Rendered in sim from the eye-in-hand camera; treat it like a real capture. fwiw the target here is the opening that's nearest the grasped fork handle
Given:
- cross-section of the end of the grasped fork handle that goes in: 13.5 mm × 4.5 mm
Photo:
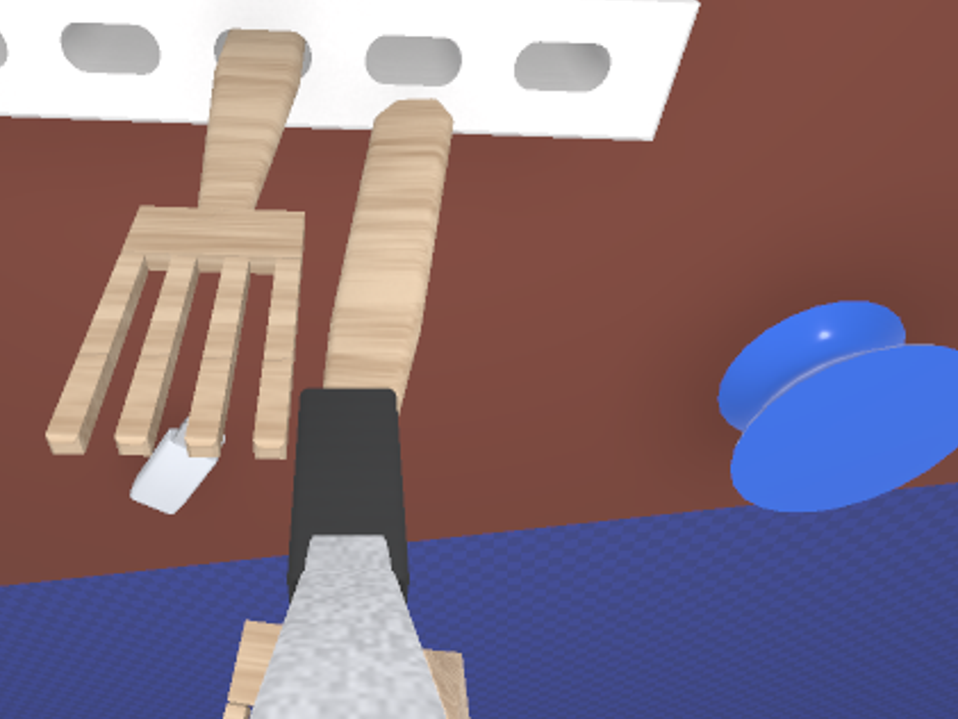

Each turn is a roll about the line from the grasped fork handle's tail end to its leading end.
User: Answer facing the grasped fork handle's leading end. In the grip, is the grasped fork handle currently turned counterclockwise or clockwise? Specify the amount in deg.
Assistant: Clockwise, 7 degrees
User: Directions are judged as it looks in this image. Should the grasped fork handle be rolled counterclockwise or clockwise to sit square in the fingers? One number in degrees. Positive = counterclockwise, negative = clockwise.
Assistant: -7
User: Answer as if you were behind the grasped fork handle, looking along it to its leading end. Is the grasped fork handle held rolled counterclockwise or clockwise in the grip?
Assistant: Counterclockwise
